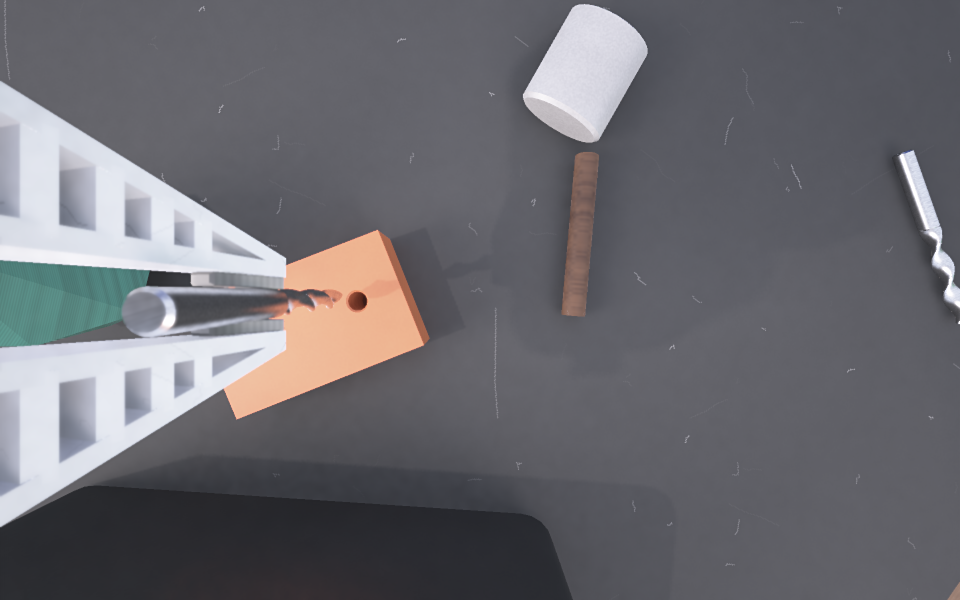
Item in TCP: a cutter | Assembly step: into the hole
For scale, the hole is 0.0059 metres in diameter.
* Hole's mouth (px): (357, 301)
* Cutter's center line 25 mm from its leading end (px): (299, 301)
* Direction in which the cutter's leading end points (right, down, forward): [-0.09, -0.04, 1.00]
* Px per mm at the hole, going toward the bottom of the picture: 3.2
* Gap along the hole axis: 9.3 mm
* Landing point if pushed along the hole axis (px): (344, 298)
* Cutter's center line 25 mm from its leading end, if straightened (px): (292, 299)
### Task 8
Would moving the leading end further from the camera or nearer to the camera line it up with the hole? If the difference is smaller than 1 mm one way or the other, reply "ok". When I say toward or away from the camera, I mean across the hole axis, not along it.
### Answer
Nearer
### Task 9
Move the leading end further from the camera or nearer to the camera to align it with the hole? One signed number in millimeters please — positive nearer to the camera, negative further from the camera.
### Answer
3.8
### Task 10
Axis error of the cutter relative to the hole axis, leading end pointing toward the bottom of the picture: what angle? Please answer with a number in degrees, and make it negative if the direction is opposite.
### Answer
-1
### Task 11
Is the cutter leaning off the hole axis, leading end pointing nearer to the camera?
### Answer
No
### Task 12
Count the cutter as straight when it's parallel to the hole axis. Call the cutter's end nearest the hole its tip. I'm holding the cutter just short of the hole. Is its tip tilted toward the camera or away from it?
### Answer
Away from the camera.
